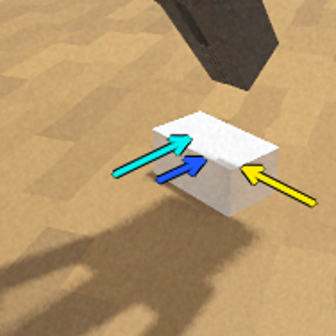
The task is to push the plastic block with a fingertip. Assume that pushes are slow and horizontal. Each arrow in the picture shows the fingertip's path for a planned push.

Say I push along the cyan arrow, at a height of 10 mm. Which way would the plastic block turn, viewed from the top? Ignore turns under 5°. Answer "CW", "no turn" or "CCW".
CW
